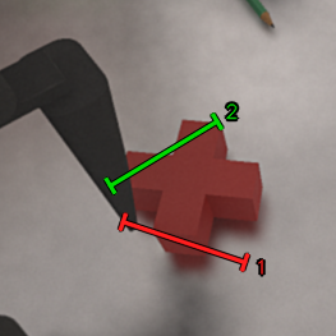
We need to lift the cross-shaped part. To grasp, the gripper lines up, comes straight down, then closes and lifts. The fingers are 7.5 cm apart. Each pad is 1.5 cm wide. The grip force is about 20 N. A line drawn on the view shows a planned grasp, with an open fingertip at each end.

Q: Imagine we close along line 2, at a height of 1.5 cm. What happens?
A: It slips out as the fingers close.
